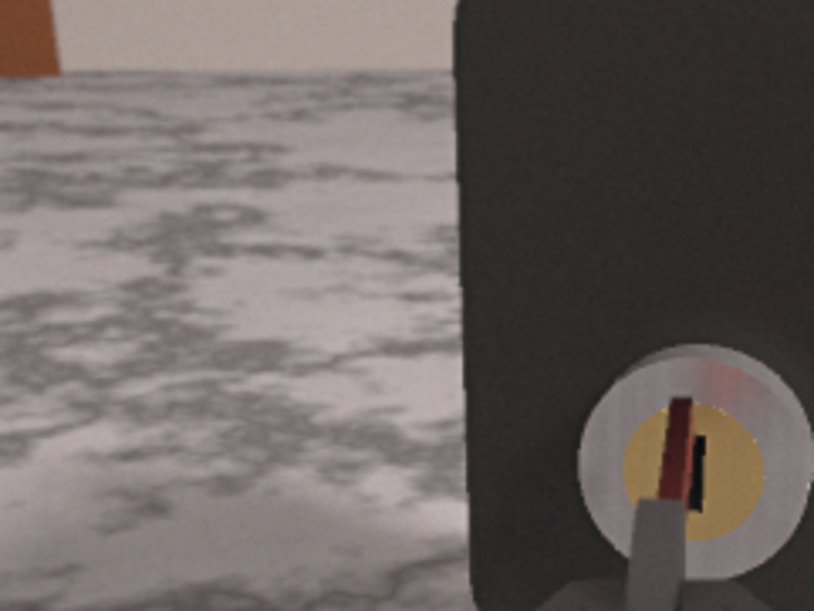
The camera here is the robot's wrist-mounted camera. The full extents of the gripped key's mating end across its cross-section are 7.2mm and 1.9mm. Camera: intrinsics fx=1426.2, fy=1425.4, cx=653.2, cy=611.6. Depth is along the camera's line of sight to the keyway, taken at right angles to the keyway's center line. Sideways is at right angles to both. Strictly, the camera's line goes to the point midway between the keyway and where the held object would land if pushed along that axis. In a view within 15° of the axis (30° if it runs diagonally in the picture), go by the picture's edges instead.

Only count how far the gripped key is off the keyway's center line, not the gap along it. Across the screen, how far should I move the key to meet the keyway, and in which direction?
3 mm to the right
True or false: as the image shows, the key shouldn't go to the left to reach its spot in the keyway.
True
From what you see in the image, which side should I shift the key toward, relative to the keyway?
The right
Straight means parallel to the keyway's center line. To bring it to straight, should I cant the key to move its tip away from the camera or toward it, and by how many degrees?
Tip away from the camera, 5.1°
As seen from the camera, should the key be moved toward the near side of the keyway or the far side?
far
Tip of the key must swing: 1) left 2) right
2
